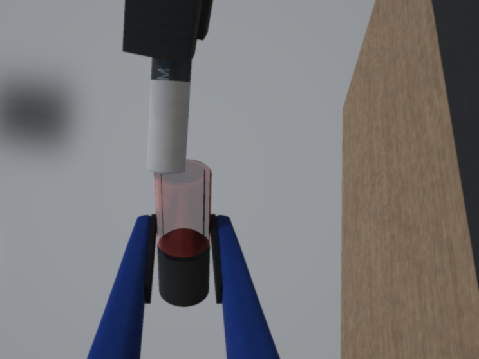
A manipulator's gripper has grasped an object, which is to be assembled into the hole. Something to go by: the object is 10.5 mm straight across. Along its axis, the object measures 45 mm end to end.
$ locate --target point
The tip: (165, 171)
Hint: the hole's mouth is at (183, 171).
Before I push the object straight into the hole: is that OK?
No. Tilt the object's rear end 4° left and 20° toward the camera, pivoting on its tip. Move the object 4.7 mm right and 2.7 mm away from the camera. Then push it straight in.

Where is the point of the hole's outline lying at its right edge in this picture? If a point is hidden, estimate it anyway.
(205, 171)

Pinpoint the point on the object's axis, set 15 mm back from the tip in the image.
(168, 115)

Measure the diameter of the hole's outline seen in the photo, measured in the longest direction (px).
45 px

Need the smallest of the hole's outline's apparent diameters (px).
22 px

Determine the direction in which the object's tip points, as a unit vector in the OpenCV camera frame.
[-0.06, 0.99, 0.16]

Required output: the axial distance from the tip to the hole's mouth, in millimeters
1.8 mm

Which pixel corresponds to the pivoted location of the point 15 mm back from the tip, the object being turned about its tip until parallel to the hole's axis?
(164, 120)

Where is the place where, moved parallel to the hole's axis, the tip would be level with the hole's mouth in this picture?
(166, 176)

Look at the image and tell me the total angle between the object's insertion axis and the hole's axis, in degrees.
21°
